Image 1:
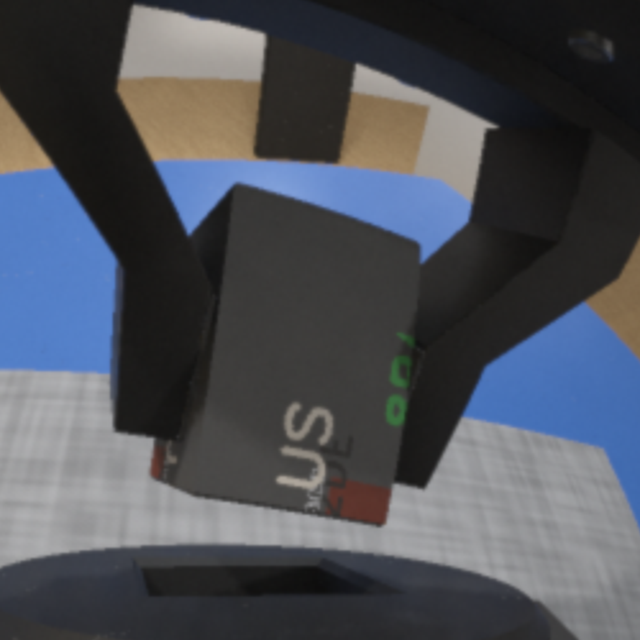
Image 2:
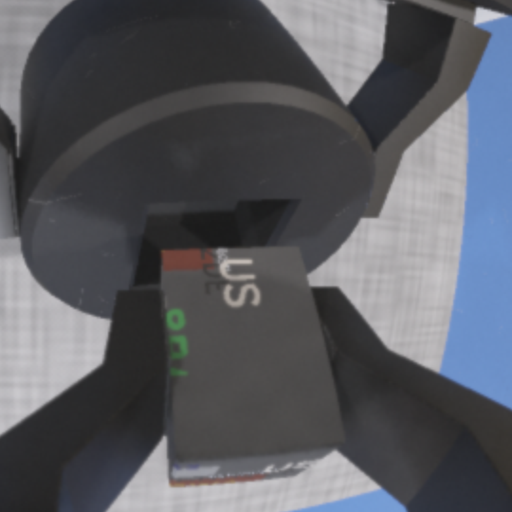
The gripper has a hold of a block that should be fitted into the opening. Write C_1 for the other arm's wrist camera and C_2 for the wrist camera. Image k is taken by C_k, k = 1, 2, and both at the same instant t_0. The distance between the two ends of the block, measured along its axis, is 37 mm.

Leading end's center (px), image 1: (257, 499)
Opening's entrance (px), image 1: (251, 572)
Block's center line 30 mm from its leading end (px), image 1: (288, 281)
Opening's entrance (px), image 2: (208, 250)
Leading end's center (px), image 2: (223, 285)
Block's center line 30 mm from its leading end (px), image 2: (243, 432)
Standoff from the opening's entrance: 10.1 mm
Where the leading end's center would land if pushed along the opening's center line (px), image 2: (210, 244)
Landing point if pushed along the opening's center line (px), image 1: (255, 575)
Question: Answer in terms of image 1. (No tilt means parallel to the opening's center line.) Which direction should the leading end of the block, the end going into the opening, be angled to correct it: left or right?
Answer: right
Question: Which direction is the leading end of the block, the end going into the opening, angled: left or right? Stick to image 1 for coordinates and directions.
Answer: left
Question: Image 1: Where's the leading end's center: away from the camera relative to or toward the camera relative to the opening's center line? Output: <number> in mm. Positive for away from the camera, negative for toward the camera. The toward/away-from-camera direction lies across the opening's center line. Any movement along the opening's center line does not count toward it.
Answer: -2.0
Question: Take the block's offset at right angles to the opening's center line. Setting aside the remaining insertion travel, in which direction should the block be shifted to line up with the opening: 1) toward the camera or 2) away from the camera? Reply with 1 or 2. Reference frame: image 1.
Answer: 2
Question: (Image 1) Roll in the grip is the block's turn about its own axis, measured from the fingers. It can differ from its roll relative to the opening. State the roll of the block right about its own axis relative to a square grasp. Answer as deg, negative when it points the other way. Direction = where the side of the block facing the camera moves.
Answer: 2
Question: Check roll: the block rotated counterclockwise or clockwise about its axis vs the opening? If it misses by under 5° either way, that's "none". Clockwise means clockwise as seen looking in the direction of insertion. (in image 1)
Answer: Counterclockwise
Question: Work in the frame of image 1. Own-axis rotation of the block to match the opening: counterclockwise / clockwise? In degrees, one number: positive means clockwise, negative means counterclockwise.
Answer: 8
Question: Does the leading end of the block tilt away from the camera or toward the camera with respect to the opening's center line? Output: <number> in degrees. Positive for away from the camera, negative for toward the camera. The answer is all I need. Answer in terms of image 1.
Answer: 1
